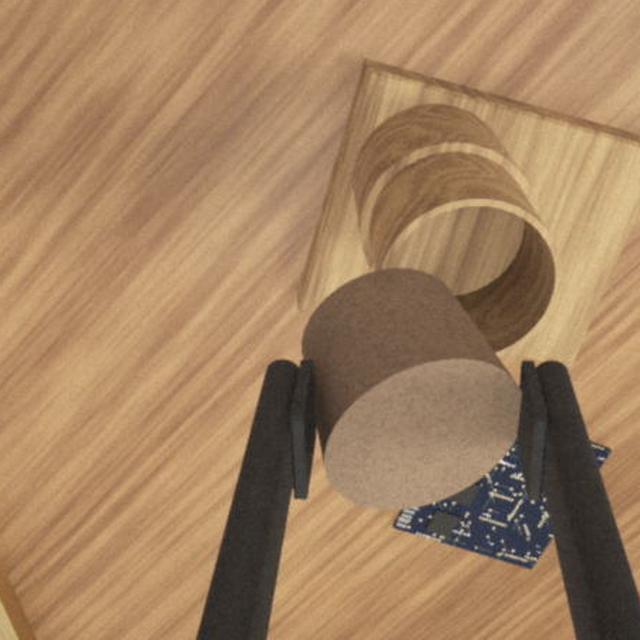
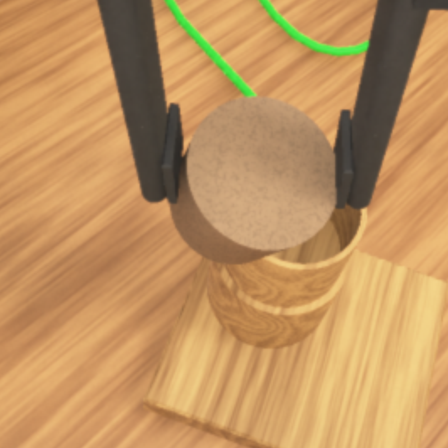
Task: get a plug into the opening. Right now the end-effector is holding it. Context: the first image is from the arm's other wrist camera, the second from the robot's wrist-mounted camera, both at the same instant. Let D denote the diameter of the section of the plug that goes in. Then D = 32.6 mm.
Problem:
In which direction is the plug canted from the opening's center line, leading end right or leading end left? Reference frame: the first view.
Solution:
left
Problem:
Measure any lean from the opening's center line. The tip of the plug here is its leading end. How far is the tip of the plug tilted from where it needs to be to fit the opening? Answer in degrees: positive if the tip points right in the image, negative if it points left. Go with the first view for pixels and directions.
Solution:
-9°
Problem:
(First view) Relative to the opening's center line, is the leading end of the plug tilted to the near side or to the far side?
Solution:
near side
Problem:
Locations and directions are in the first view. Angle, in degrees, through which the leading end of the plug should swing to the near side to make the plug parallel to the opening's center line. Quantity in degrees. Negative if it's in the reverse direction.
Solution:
-14
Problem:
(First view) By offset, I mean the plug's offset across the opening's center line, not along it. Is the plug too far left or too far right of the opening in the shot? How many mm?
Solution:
Left, 19 mm
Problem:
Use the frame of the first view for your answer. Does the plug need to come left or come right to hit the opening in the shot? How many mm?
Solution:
Right, 19 mm
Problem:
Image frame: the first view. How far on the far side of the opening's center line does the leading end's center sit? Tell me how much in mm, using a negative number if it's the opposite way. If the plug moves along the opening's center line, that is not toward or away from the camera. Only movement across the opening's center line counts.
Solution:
+1
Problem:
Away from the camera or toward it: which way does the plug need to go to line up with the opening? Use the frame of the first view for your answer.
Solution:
toward
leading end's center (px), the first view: (381, 333)
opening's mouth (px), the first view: (471, 285)
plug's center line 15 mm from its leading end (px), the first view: (406, 390)
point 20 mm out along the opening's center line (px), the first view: (492, 338)
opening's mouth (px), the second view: (299, 203)
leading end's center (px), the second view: (231, 202)
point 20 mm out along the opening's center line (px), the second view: (313, 165)
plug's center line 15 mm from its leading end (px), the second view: (249, 185)
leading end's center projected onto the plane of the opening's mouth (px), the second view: (228, 216)
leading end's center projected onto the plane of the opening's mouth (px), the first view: (378, 313)
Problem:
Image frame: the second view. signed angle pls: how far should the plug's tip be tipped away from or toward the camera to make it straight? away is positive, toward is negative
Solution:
-8°
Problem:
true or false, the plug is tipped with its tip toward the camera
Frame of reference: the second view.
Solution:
false
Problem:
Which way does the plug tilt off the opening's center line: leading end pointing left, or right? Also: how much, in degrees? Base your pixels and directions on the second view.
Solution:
14° left
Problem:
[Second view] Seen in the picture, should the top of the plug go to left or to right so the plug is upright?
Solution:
left
